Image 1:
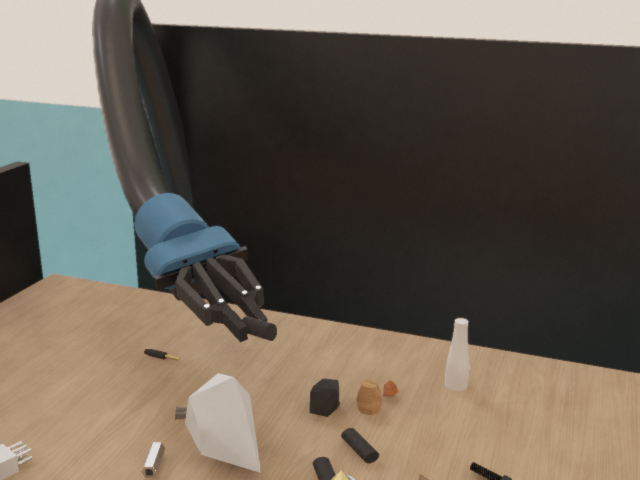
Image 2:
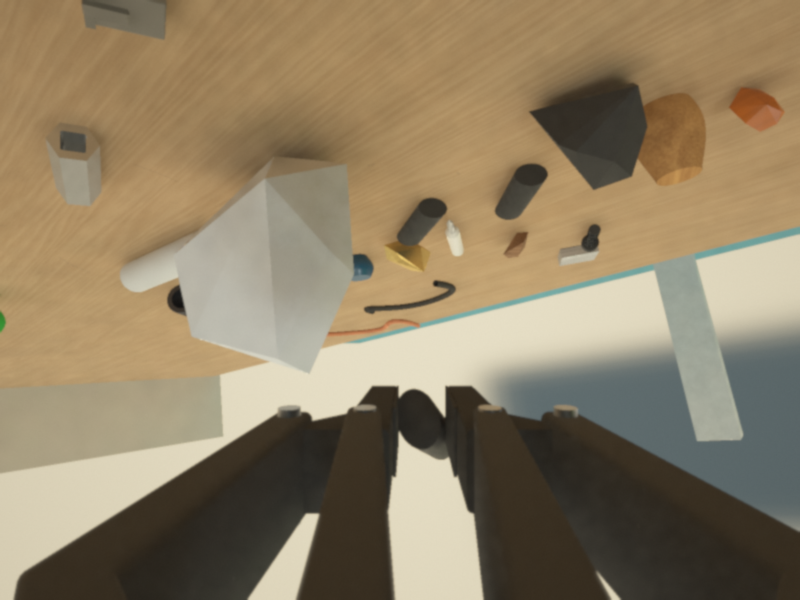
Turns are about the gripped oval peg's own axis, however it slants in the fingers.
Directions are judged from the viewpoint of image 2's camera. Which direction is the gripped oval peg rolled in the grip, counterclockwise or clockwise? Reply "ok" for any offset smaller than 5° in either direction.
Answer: counterclockwise
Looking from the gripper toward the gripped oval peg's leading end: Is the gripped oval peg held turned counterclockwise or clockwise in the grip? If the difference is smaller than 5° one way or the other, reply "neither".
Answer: counterclockwise
